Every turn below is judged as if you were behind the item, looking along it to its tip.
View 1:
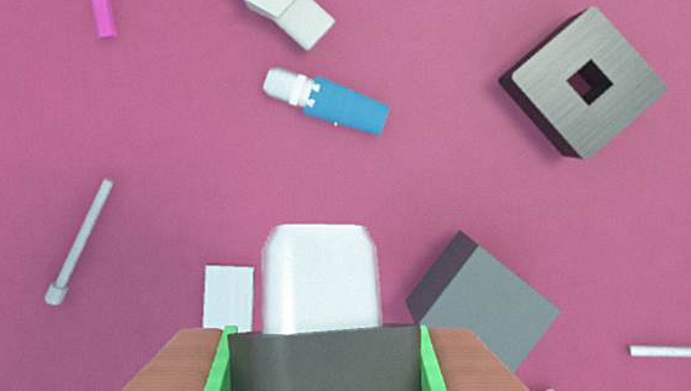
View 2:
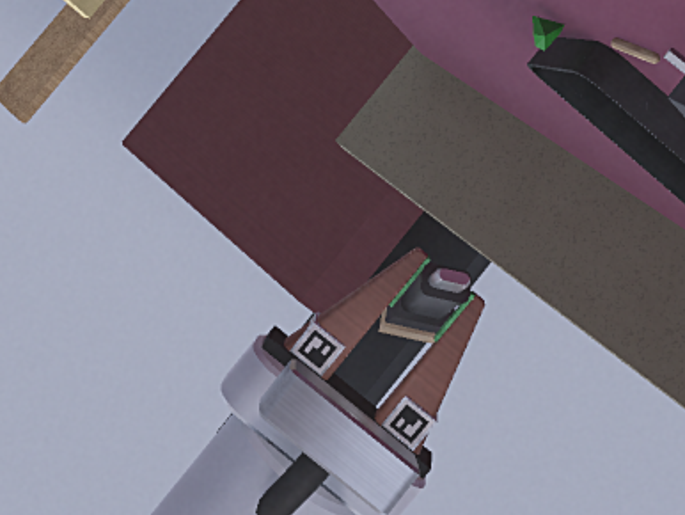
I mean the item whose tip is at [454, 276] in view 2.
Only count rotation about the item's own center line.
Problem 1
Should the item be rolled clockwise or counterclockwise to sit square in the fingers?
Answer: counterclockwise
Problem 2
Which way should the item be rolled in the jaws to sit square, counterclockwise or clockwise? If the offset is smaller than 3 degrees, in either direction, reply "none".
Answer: counterclockwise
